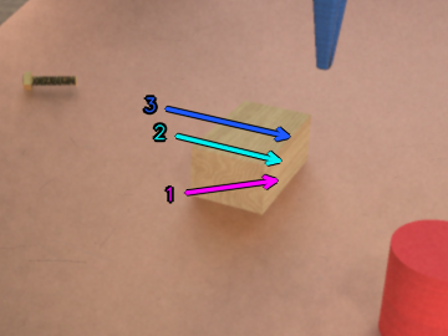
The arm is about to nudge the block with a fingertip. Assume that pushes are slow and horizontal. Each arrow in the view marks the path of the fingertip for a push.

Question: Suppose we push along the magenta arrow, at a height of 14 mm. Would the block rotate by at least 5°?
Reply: Yes.

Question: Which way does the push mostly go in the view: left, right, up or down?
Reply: right
